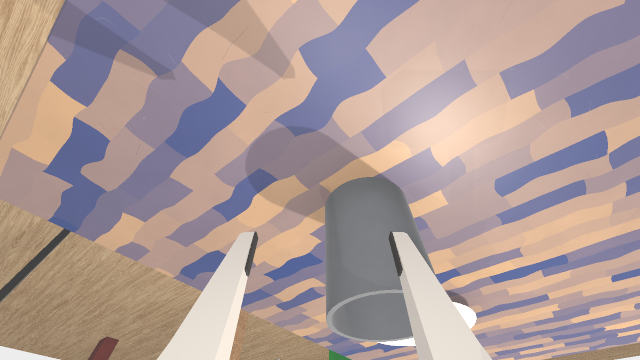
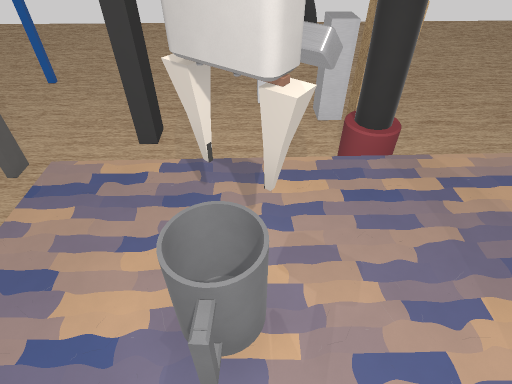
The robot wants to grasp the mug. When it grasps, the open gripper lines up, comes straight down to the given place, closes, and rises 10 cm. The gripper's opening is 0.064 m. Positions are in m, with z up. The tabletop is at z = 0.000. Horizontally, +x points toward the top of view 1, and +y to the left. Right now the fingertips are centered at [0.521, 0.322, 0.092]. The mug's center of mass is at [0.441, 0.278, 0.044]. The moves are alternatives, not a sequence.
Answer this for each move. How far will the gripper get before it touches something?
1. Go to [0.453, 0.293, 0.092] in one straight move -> About 0.037 m
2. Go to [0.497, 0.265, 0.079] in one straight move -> All the way
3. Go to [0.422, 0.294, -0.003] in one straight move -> About 0.045 m
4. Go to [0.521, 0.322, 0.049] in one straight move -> All the way
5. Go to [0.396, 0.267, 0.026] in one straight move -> About 0.040 m
